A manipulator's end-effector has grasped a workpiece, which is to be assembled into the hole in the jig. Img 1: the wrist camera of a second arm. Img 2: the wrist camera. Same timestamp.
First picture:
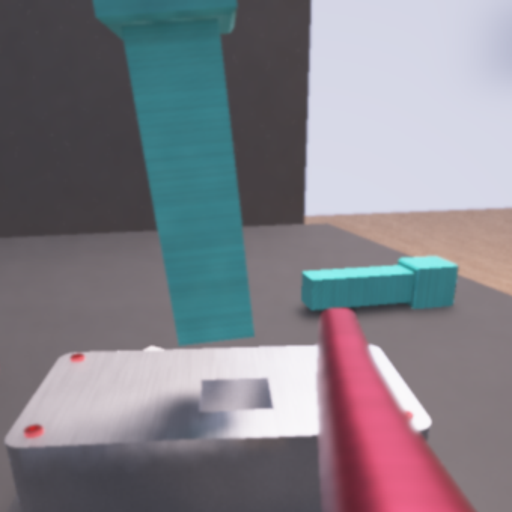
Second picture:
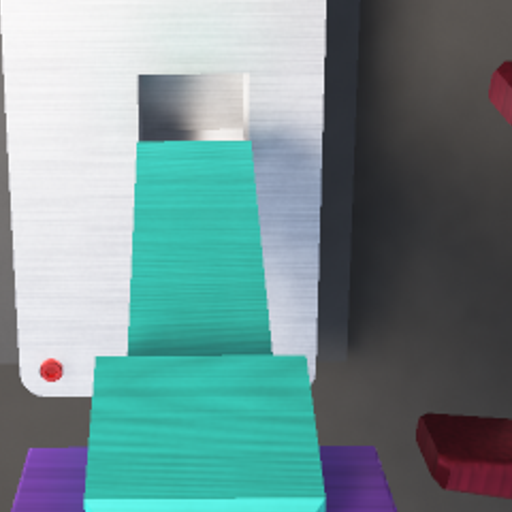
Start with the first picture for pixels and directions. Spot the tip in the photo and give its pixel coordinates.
(217, 328)

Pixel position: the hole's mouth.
(235, 393)

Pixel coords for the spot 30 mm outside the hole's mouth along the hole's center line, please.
(233, 277)

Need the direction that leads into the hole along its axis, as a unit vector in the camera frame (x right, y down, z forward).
[-0.02, 0.92, 0.40]

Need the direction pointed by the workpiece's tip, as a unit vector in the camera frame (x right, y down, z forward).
[0.08, 0.91, 0.41]

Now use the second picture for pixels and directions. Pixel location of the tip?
(194, 191)

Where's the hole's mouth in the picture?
(193, 126)

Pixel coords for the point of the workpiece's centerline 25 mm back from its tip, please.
(196, 276)

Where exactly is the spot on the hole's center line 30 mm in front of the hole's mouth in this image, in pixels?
(195, 197)

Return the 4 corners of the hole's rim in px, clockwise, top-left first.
(137, 74), (249, 73), (248, 177), (139, 178)

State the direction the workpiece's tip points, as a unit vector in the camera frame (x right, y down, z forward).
[0.01, -0.48, 0.88]

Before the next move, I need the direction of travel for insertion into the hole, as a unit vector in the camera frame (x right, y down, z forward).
[0.01, -0.39, 0.92]

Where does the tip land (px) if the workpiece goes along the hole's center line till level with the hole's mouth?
(193, 150)

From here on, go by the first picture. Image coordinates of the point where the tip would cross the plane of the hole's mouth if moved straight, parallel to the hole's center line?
(219, 394)

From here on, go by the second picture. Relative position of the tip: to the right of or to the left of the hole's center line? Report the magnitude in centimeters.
0.0 cm

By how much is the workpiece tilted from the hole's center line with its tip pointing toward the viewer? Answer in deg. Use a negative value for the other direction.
6

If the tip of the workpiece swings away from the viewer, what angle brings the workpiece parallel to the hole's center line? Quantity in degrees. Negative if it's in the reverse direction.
6

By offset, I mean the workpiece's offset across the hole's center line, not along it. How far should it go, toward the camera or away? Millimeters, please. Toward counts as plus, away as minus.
+4 mm

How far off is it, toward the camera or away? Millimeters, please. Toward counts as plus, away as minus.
-4 mm

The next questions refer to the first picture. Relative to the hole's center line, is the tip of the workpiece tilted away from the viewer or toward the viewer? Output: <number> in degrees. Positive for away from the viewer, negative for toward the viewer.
0
